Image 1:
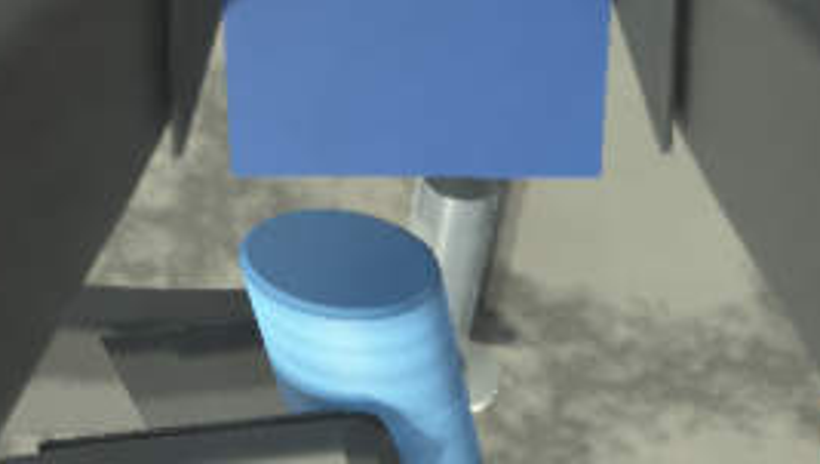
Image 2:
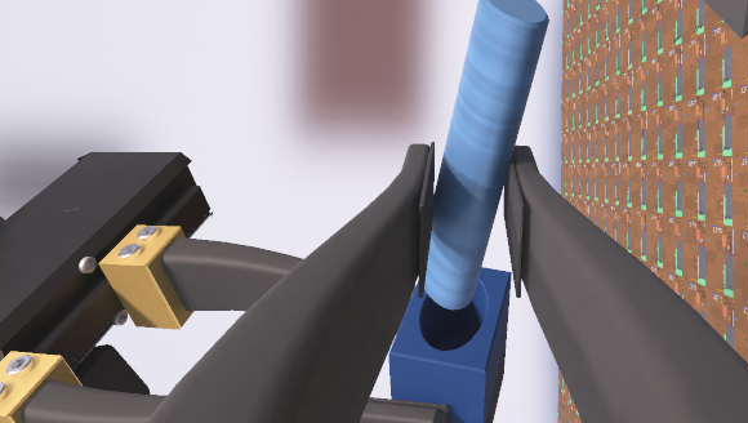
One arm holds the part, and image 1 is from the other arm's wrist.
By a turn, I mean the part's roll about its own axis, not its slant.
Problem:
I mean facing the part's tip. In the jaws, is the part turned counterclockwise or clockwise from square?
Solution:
clockwise
